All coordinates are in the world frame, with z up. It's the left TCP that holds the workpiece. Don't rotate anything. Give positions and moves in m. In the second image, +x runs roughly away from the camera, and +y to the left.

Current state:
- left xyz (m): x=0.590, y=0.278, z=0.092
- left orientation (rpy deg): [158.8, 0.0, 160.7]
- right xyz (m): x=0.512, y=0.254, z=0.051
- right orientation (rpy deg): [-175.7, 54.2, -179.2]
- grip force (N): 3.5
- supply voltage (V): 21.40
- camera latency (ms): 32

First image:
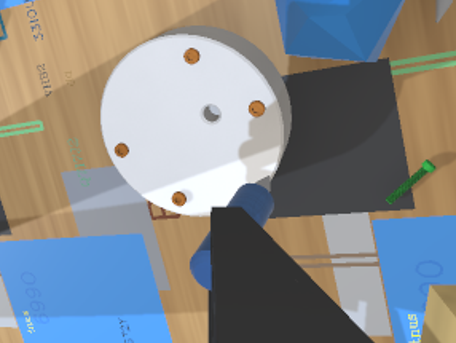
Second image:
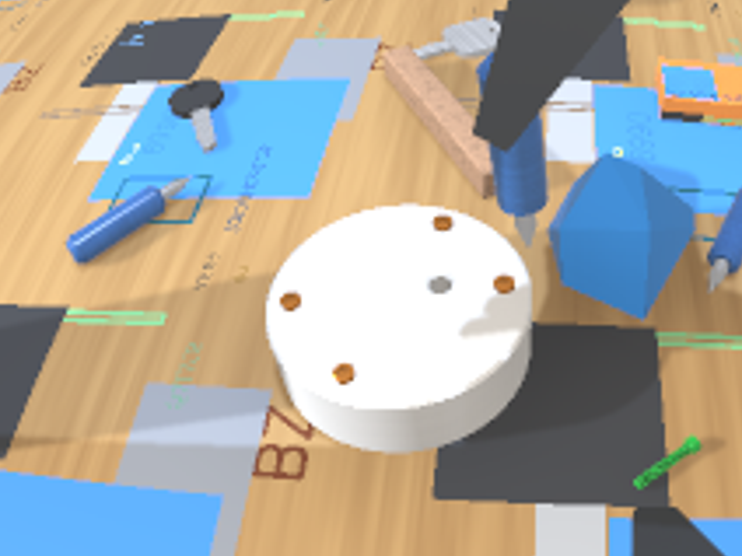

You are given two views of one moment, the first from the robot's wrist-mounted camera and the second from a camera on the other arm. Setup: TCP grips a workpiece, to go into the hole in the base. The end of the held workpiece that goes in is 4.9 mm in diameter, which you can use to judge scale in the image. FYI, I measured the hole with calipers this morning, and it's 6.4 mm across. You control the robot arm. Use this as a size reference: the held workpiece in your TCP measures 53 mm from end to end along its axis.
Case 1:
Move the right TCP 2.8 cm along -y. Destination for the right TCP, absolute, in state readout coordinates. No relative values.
x=0.512, y=0.226, z=0.051

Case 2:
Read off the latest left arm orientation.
[158.8, 0.0, 160.7]
